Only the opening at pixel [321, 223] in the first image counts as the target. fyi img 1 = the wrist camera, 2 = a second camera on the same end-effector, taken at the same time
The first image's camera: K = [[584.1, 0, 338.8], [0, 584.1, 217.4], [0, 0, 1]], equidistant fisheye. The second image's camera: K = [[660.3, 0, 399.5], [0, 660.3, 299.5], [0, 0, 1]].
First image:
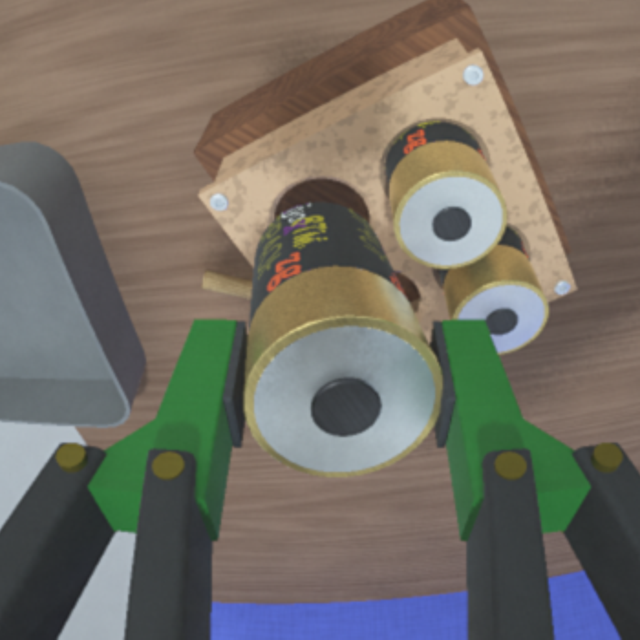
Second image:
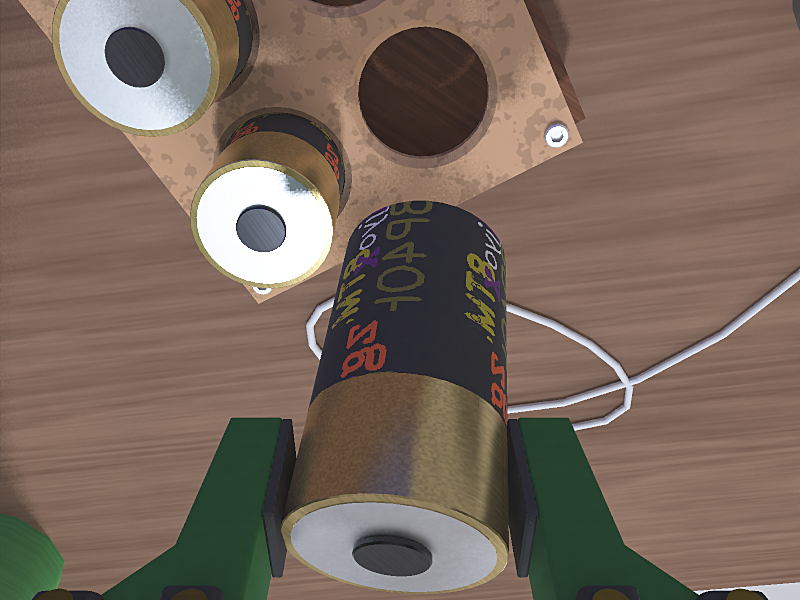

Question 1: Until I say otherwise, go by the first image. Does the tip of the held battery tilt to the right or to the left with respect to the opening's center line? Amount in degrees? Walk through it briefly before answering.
Tip at (318, 263)
50 mm back along its center line: (338, 369)
If it were straight, that would be at (311, 419)
The difference has a component of 24.1 px to the right
At about 5.43 px/mm, that's 24.1 / 5.43 = 4.4 mm
Its tail end leans asin(4.4 / 50) = 5° that way, so its tip points to the left
So: left, 5°

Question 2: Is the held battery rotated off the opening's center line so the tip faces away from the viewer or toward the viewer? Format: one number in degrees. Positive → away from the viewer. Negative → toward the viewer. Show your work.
Tip at (318, 263)
50 mm back along its center line: (338, 369)
If it were straight, that would be at (311, 419)
The difference has a component of 43.1 px toward the viewer
At about 3.47 px/mm, that's 43.1 / 3.47 = 12.4 mm
Its tail end leans asin(12.4 / 50) = 14° that way, so its tip points away from the viewer
So: 14

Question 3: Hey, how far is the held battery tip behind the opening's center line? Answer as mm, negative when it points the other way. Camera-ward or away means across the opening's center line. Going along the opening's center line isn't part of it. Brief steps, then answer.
The first image: tip at (318, 263), opening at (321, 223)
The second image: tip at (425, 263), opening at (423, 98)
Let g be the gap along the axis, d the offset away from the first image's camera, and s the offset to the right in the first image
s ≈ -0.3 mm
In the first image it looks 10.2 mm out along the axis: 0.54 g + 0.84 d = 10.2
In the second image it looks 32.5 mm out along the axis: 0.26 g - 0.95 d - 0.18 s = 32.5
Solving: g = 50.5 mm, d = -20.3 mm
So: -20.3
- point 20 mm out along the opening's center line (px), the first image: (320, 257)
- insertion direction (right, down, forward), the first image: [0.00, -0.53, 0.85]
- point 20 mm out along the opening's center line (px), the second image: (426, 122)
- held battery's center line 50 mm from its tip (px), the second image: (400, 482)
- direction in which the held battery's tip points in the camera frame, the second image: [0.10, -0.72, 0.69]
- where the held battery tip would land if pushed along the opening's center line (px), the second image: (419, 173)
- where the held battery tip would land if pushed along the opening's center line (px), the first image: (323, 172)
